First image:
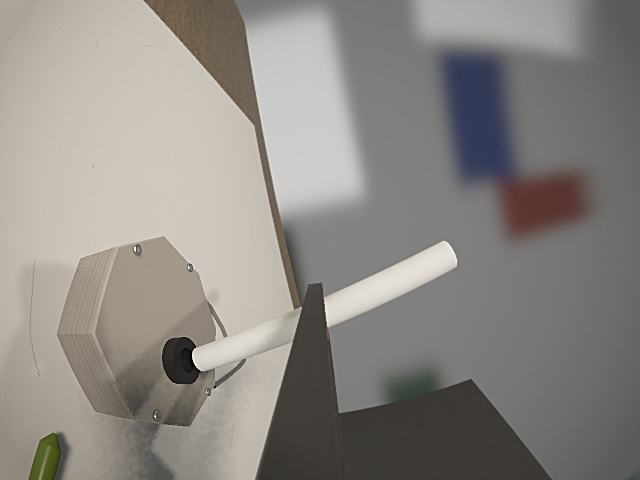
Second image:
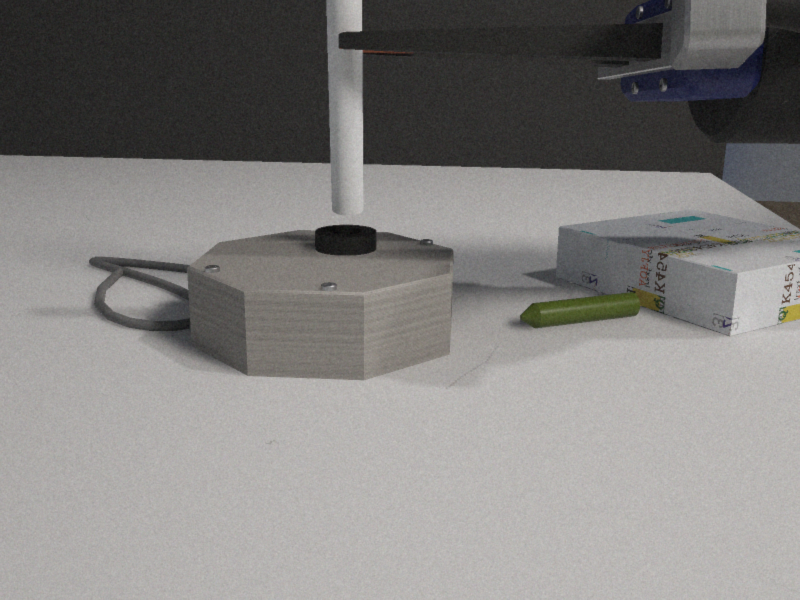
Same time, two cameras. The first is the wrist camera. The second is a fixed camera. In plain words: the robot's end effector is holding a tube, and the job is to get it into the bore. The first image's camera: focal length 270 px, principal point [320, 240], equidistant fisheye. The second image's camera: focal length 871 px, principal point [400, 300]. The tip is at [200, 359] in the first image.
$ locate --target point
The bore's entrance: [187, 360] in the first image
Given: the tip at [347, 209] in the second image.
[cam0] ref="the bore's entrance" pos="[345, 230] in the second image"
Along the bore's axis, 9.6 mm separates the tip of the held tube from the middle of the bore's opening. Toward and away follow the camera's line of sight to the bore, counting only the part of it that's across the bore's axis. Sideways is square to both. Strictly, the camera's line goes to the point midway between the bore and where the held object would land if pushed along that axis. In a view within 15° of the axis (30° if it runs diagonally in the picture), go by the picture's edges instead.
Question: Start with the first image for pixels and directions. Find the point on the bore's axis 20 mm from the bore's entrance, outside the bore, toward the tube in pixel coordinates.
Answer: [218, 358]
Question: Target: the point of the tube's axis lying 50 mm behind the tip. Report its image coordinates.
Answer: [281, 330]
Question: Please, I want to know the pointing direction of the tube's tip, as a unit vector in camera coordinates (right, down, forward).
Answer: [-0.90, 0.42, 0.10]
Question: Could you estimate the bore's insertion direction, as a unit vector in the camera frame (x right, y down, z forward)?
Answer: [-0.98, 0.21, 0.05]
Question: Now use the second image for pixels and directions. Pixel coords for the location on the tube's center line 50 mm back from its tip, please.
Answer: [345, 93]
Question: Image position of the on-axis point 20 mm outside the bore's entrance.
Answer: [345, 184]
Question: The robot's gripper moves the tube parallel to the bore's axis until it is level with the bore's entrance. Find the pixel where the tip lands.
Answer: [347, 231]
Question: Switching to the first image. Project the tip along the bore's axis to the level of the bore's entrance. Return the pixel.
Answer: [186, 360]
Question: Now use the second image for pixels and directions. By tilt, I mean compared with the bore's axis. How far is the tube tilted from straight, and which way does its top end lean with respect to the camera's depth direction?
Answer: 14 degrees, top end toward the camera
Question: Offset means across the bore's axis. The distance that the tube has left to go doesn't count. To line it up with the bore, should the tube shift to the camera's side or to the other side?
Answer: the other side
